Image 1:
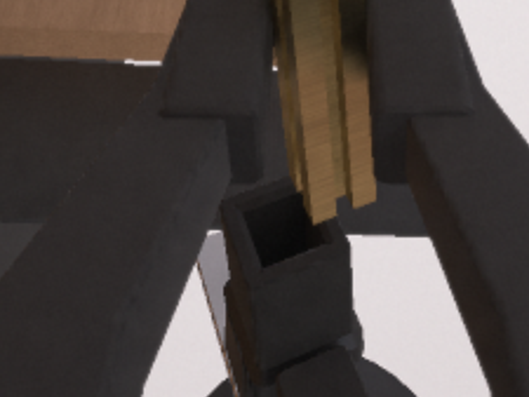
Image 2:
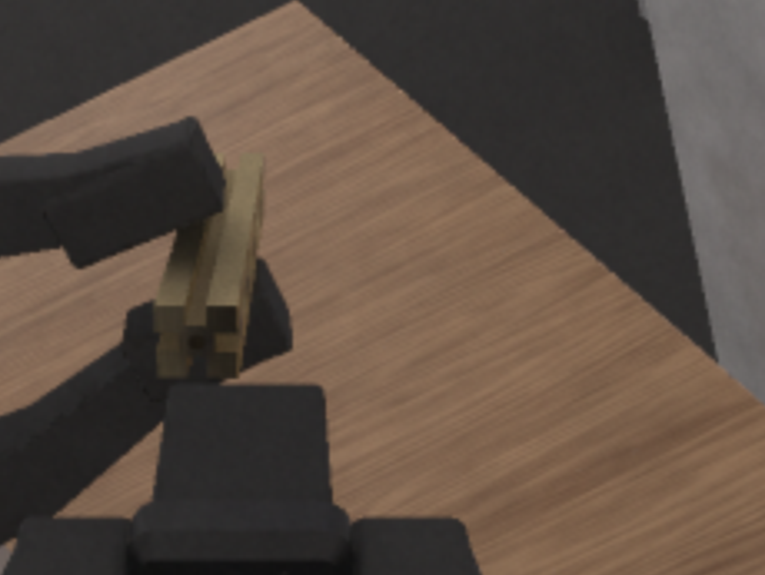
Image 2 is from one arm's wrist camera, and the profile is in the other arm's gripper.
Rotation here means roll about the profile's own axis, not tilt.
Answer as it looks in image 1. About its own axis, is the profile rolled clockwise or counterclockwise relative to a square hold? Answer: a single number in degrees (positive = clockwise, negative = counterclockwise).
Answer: -22.7

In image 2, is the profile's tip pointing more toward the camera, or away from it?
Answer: toward

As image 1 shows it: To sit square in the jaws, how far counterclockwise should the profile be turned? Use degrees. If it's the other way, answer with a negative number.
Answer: -22.7
